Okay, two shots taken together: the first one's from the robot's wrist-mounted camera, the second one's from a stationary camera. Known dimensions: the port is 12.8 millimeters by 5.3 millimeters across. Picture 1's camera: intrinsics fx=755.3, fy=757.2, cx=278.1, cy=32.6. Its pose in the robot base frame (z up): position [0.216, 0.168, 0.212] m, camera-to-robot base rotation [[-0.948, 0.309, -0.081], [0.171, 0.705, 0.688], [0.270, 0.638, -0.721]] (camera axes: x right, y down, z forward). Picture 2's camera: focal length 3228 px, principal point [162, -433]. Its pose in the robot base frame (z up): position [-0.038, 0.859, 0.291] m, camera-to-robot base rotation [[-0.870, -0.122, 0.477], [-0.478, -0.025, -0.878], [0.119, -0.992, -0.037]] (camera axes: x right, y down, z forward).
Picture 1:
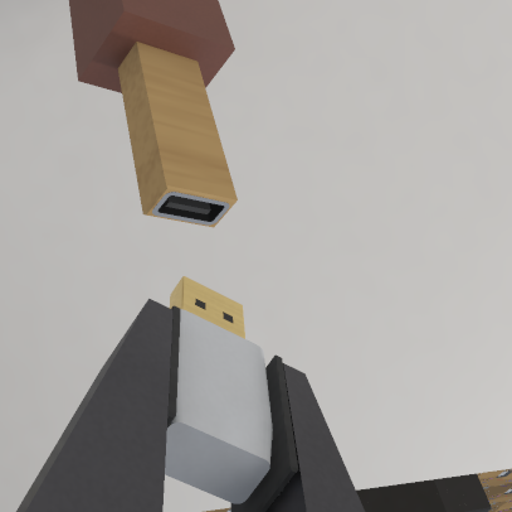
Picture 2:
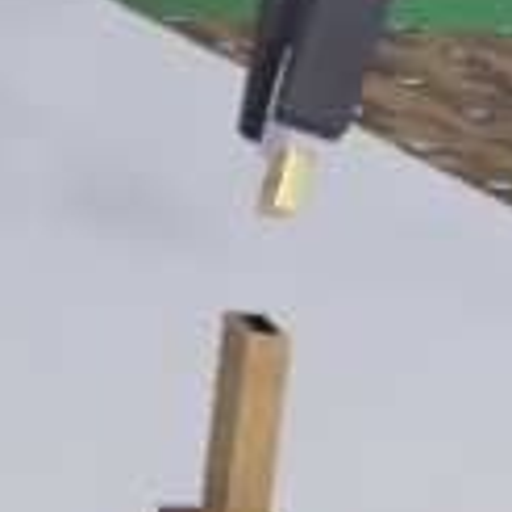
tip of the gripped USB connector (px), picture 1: [206, 299]
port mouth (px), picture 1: [191, 208]
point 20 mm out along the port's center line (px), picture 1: [213, 301]
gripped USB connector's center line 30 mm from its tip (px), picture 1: [208, 439]
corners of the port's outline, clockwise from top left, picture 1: [170, 194], [225, 206], [211, 222], [156, 211]
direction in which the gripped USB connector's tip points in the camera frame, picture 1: [-0.10, -0.28, 0.96]
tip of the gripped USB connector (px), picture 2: [274, 213]
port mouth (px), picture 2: [257, 323]
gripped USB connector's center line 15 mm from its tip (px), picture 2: [293, 140]
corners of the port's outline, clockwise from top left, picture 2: [235, 313], [260, 314], [279, 333], [253, 332]
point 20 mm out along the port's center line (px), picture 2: [269, 222]
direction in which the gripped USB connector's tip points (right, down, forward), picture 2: [-0.26, 0.88, -0.39]
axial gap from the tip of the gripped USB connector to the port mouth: 21 mm
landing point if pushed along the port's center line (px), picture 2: [262, 319]
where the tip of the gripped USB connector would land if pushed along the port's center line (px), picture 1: [184, 200]
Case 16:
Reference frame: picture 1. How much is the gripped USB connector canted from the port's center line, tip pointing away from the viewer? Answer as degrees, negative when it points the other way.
25.8
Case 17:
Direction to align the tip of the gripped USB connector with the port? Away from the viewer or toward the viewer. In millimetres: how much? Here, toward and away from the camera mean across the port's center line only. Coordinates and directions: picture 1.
away, 3 mm
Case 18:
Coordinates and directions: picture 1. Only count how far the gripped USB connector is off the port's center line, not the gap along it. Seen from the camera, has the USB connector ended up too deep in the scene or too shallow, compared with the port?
Too shallow
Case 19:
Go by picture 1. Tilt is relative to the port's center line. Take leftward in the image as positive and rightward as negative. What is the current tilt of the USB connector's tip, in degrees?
-7.2°
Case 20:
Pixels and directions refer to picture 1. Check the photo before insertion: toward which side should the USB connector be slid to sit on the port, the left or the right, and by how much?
The right, 1 mm
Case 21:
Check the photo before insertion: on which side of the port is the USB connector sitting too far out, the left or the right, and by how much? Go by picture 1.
The left, 1 mm
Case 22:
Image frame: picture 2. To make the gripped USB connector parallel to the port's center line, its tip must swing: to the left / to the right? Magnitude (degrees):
right, 7.1 deg
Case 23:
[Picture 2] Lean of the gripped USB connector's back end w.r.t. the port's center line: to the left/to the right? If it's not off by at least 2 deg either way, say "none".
right
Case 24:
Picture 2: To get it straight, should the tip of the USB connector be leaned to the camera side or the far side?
Lean it 25.8° to the far side.
